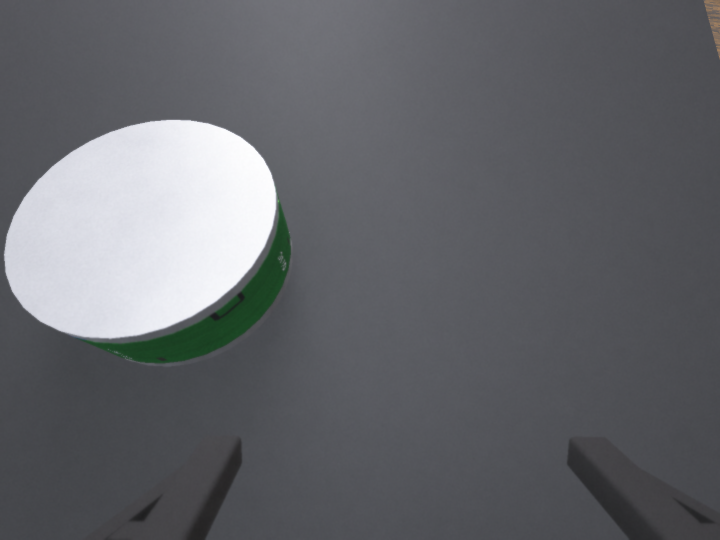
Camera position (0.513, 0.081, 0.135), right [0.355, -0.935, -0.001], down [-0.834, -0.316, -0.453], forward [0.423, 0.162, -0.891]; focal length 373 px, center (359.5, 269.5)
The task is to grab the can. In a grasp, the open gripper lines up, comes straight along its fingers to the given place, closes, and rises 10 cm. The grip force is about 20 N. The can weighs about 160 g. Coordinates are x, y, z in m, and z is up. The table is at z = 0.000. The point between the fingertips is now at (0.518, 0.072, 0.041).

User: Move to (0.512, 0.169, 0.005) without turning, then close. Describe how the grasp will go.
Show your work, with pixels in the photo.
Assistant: Open fingertips: (18, 361) and (230, 362)
Their height above the table: 0.005 m
Way in: clear.
The fingers overlap it by 0.004 m from their tips.
They only catch its edge, so the first finger pushes it aside.
Answer: A finger catches its edge, and pushes it aside.
